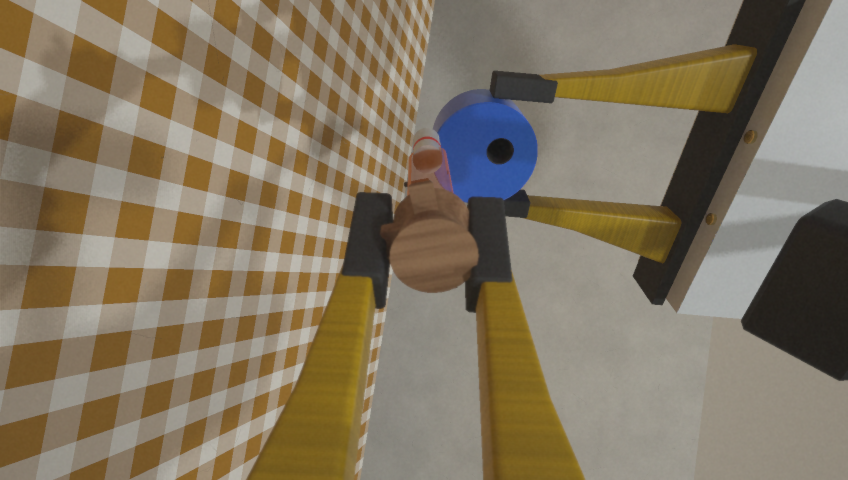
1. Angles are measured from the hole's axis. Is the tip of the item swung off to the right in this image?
No.
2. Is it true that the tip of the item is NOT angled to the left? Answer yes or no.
no
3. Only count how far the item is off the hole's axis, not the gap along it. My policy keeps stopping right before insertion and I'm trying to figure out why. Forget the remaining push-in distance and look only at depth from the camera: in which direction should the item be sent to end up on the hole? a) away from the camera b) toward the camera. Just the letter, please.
a
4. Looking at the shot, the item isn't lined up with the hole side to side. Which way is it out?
Left
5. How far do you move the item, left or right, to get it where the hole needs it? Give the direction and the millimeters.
25.8 mm right
